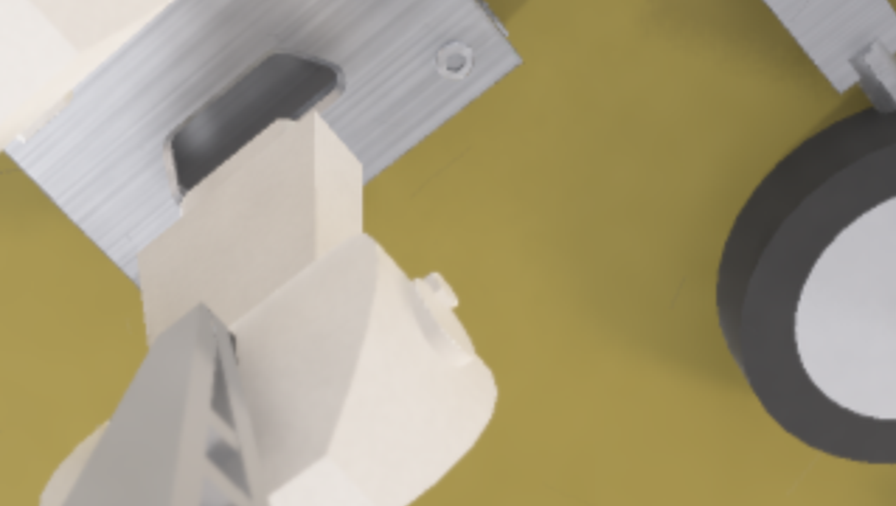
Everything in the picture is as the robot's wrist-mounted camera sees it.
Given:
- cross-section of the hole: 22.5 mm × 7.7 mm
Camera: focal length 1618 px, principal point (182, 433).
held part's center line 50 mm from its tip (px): (258, 398)
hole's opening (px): (244, 123)
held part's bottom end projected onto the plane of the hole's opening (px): (244, 154)
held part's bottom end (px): (245, 173)
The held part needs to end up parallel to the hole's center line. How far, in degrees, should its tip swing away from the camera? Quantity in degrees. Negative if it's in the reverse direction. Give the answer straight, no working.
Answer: 0
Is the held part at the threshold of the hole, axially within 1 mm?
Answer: no
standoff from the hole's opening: 5.5 mm
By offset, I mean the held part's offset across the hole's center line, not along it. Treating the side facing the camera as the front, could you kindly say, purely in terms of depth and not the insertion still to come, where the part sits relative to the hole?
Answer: Behind it
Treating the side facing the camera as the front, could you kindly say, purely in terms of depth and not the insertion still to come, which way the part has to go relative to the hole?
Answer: Toward the front
